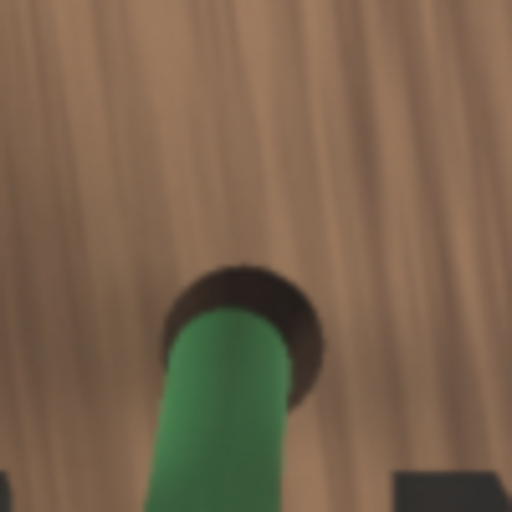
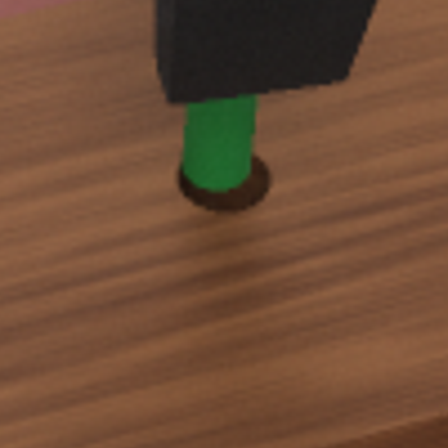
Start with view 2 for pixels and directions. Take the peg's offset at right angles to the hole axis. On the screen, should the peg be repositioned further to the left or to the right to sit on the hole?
It should be repositioned further to the right.
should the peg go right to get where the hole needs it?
yes
